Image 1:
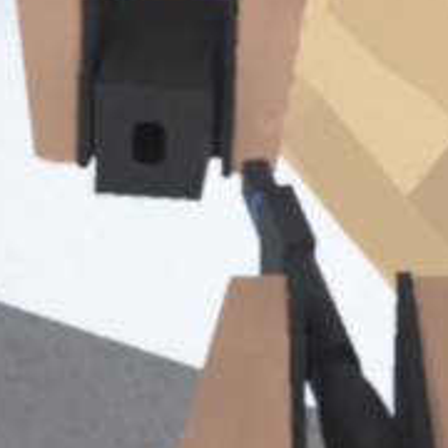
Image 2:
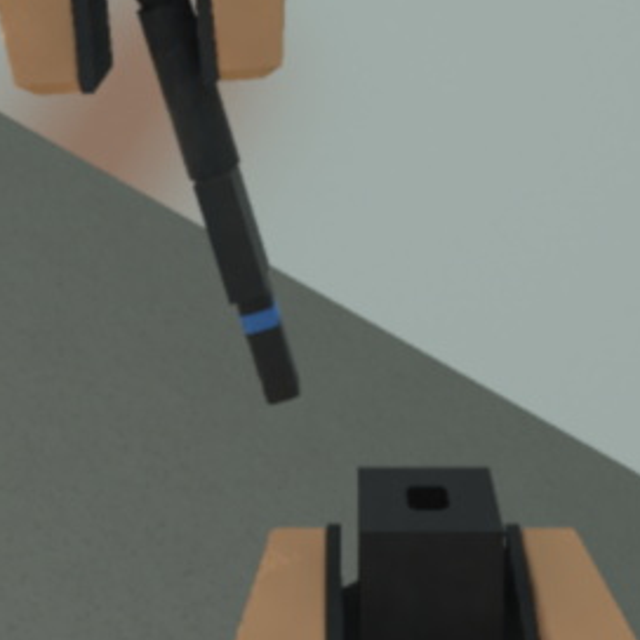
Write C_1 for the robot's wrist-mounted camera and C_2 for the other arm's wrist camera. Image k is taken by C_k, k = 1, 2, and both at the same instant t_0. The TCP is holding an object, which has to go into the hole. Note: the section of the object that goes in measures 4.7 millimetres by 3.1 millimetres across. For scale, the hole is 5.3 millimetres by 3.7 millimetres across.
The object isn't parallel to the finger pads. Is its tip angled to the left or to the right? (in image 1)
Left
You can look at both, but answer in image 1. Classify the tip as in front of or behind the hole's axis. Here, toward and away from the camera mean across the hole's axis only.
In front
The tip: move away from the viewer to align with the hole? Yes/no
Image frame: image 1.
Yes
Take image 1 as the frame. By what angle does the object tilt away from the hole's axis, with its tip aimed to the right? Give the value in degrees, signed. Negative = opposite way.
-16
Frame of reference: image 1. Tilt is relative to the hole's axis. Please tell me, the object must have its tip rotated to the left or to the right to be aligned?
To the right.
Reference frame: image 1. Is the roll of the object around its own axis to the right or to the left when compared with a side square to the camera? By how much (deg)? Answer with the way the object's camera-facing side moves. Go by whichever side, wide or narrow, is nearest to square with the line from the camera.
20° right
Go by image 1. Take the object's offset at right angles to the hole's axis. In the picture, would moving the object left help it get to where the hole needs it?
Yes
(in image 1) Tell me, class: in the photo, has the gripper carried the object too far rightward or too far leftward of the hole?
It has carried it too far rightward.
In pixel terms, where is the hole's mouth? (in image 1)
(148, 143)
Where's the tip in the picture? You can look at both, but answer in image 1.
(254, 177)
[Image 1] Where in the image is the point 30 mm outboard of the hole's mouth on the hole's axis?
(106, 292)
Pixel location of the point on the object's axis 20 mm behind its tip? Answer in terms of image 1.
(297, 283)
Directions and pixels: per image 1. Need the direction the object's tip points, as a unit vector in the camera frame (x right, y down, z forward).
[-0.23, -0.32, 0.92]
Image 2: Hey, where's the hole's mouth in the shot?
(427, 497)
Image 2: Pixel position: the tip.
(284, 393)
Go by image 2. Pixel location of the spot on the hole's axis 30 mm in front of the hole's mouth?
(430, 168)
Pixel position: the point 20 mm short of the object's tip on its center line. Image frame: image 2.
(216, 176)
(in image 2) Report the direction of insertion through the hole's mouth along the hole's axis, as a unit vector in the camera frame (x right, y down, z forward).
[0.00, 0.99, 0.14]
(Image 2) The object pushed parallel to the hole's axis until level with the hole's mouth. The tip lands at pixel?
(284, 510)
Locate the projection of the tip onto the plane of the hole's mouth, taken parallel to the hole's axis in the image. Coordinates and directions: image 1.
(262, 129)
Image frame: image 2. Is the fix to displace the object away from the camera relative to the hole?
Yes
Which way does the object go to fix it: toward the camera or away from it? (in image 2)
Away from the camera, 2.8 mm.
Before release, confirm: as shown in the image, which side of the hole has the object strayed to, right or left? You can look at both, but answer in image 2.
Left
